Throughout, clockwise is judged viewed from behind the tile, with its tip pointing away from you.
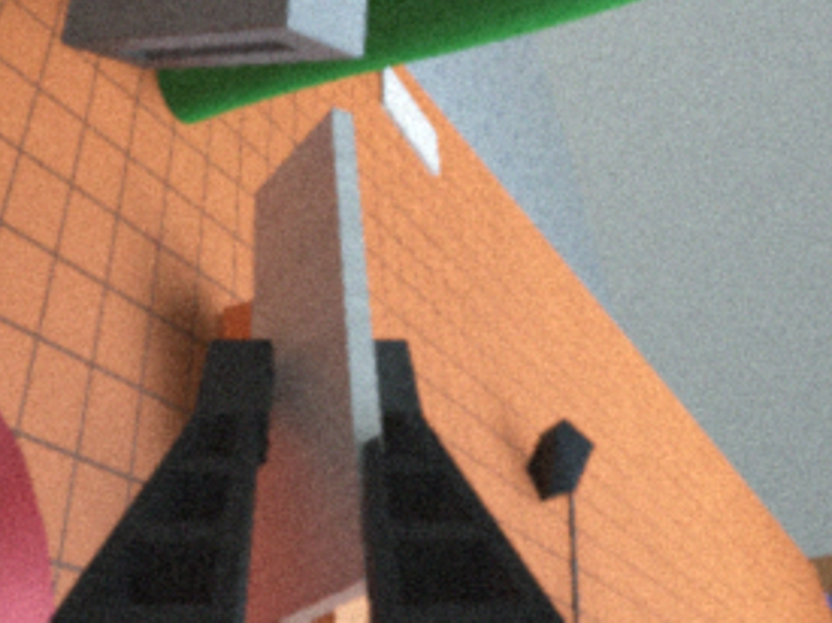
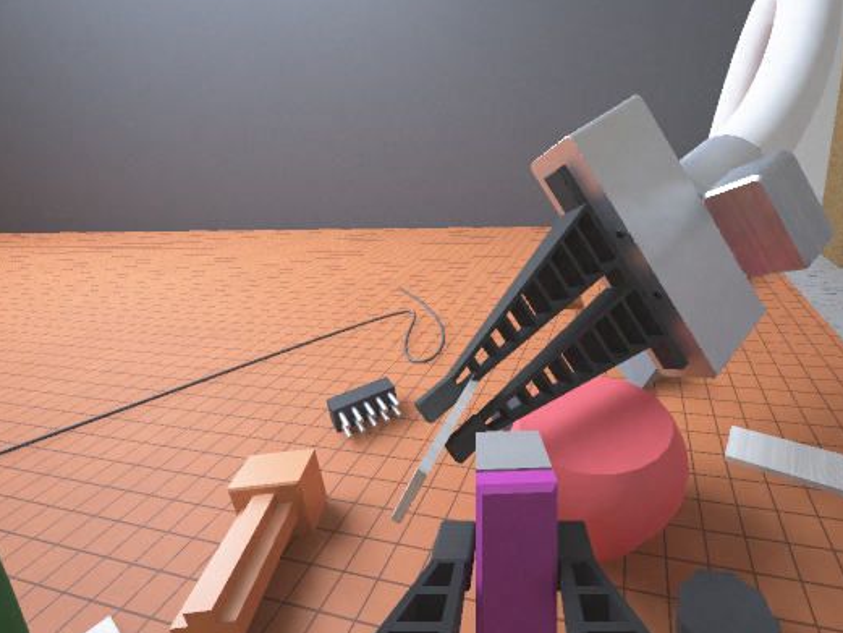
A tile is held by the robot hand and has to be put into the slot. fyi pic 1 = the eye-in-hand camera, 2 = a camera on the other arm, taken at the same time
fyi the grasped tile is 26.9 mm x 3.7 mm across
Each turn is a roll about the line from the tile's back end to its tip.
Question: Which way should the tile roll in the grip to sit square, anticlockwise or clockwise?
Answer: Anticlockwise

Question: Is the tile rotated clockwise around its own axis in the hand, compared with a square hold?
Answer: Yes
